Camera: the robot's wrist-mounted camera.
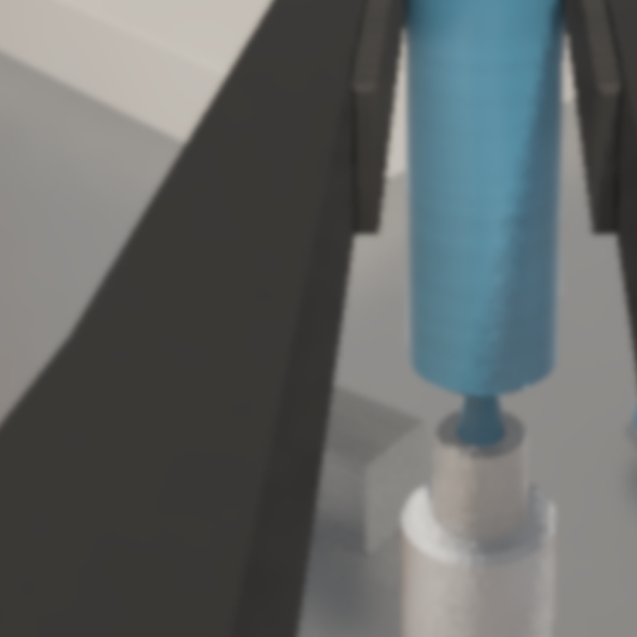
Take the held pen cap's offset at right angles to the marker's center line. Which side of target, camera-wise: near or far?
Near.
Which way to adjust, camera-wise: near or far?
Far.
